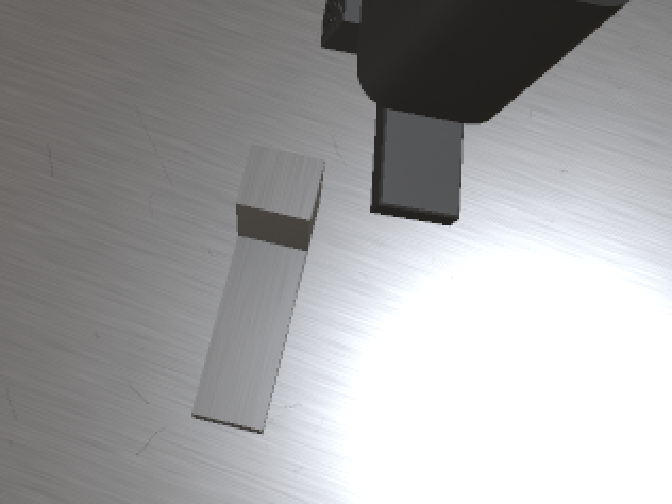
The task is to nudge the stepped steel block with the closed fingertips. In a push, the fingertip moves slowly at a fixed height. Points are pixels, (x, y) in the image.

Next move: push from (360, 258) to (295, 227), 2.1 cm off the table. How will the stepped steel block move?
It slides, and turns counterclockwise by about 15° (seen from above).
